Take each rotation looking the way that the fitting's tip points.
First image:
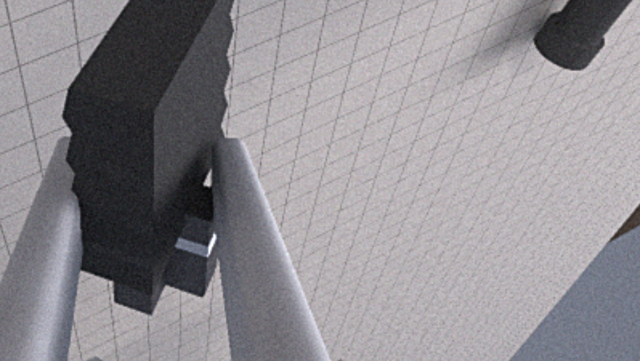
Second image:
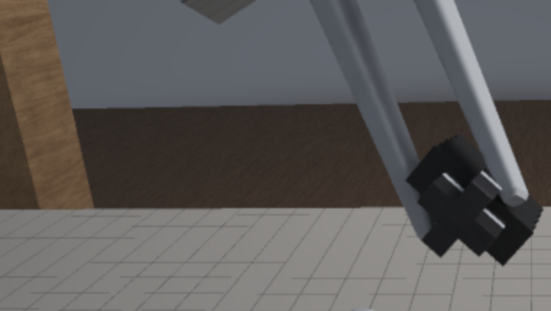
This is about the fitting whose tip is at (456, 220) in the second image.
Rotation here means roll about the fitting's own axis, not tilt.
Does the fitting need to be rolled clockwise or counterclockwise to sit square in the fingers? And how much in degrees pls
21 degrees counterclockwise
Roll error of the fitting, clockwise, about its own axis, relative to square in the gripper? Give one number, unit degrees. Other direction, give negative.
21
